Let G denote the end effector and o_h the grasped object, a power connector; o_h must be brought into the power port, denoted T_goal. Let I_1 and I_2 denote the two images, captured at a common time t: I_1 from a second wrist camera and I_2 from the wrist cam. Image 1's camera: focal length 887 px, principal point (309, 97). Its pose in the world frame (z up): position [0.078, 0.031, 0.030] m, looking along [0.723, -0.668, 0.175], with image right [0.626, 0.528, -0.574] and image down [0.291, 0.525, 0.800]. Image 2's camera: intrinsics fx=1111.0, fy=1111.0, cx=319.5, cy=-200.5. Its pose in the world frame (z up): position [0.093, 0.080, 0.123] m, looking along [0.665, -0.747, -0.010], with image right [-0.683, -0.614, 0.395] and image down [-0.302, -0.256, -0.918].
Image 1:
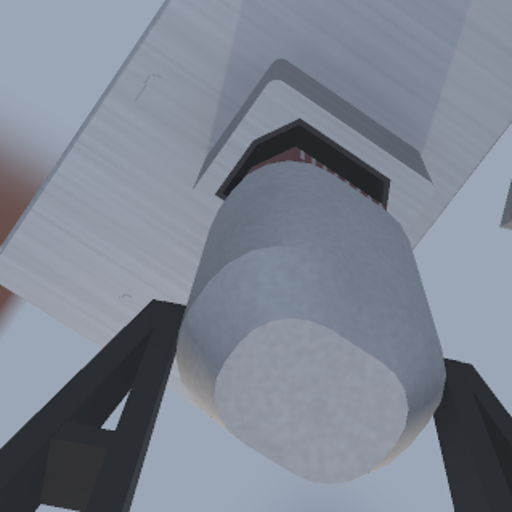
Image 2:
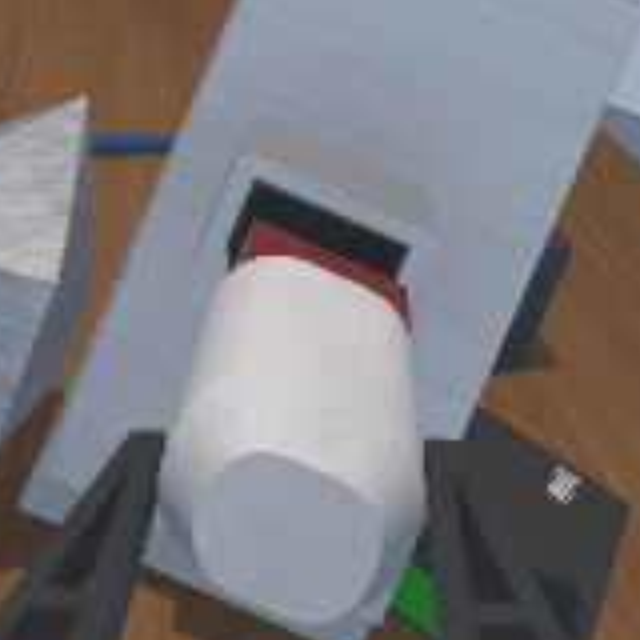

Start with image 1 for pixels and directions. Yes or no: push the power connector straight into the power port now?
Yes. It's lined up and straight, so slide it straight in.
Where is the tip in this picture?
(310, 218)
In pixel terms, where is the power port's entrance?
(312, 193)
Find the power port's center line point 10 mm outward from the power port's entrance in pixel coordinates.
(312, 218)
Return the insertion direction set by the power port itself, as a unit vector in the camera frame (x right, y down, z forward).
[0.00, -0.21, 0.98]
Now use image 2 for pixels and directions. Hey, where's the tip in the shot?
(308, 302)
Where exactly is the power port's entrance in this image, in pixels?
(308, 267)
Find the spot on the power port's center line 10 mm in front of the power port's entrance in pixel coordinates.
(305, 300)
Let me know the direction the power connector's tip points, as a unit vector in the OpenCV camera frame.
[0.03, 0.00, 1.00]
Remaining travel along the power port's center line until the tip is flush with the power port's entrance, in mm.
10 mm
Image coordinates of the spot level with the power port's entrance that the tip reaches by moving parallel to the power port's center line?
(311, 267)
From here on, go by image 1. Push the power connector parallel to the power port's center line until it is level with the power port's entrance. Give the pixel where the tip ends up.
(310, 192)
